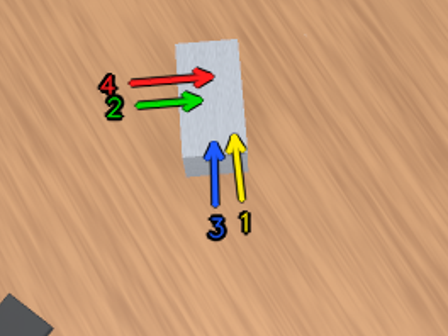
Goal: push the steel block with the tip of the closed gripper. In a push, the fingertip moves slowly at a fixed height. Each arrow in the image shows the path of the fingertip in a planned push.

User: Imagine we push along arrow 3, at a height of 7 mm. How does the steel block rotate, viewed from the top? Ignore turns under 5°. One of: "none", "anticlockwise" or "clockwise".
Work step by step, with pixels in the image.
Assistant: The push goes from [215, 204] to [213, 144].
In the image, it goes mostly up.
The center of mass is at [211, 108]. Projected to the push's height, it's at [212, 114].
The push's line passes through the center of mass.
Pushing up, through the center of mass, slides it with almost no turn.
Answer: none
